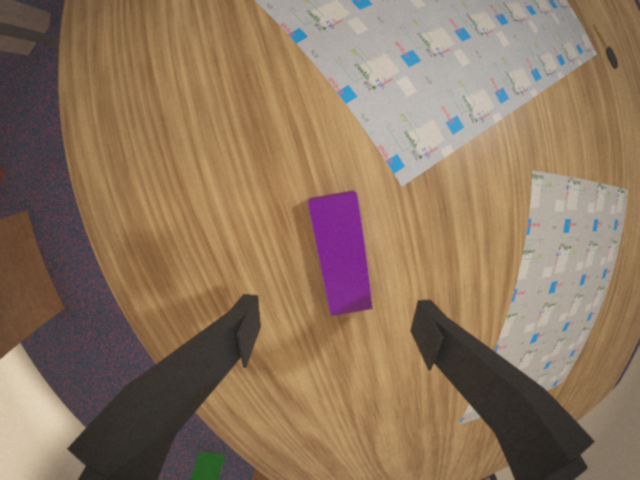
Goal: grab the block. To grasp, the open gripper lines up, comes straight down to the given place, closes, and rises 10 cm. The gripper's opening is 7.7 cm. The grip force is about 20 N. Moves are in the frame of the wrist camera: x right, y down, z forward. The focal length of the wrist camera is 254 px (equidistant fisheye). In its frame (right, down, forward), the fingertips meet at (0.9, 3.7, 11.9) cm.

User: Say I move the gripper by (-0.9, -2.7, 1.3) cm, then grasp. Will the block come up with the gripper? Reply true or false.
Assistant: false

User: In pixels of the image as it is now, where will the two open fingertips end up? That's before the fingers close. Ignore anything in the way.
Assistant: (248, 255) and (392, 261)

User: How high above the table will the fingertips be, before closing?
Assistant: 2.8 cm

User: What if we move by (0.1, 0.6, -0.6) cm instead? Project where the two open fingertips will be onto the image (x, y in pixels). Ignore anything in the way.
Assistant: (260, 326) and (419, 330)

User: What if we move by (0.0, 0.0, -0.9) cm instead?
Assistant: (255, 316) and (419, 320)

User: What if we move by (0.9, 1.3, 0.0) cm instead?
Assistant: (279, 336) and (427, 337)

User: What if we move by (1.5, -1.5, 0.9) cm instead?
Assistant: (291, 278) and (433, 282)

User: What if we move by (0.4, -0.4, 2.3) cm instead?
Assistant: (276, 293) and (407, 297)

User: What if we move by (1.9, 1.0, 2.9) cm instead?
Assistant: (301, 315) and (423, 316)

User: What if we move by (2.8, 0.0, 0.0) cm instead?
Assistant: (317, 312) and (460, 311)
